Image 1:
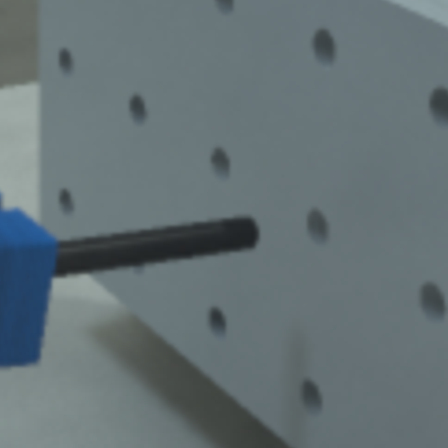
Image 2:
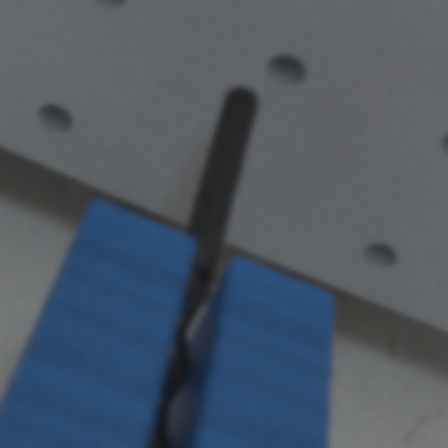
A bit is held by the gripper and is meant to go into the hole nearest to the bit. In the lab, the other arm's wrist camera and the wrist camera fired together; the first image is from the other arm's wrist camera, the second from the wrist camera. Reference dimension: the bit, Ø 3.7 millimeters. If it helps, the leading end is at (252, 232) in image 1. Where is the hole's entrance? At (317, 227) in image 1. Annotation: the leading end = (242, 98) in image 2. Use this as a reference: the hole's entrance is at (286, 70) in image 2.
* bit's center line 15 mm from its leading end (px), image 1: (131, 249)
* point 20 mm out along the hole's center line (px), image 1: (157, 266)
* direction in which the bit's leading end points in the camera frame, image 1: [0.84, -0.03, 0.54]
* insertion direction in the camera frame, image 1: [0.85, -0.12, 0.52]
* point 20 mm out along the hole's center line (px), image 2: (251, 203)
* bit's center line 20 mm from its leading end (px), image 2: (206, 227)
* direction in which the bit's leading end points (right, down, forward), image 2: [0.04, -0.58, 0.82]
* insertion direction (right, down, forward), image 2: [0.08, -0.64, 0.77]
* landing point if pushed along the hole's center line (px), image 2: (253, 60)
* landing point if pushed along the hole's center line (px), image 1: (299, 221)
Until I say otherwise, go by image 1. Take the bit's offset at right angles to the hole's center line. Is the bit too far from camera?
Yes
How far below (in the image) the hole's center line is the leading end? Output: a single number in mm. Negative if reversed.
-1
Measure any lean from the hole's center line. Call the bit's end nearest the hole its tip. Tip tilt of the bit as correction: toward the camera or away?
As correction, the tip should be tilted 2° toward the camera.
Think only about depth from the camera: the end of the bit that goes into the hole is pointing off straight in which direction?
Away from the camera
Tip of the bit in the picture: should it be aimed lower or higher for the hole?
higher
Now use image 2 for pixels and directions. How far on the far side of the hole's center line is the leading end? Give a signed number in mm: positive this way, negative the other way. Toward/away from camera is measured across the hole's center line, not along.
0
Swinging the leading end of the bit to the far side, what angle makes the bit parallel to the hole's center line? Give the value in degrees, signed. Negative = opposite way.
-5
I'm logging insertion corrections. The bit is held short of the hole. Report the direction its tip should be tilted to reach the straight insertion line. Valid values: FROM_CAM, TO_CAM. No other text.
TO_CAM
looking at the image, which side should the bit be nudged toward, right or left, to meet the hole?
right
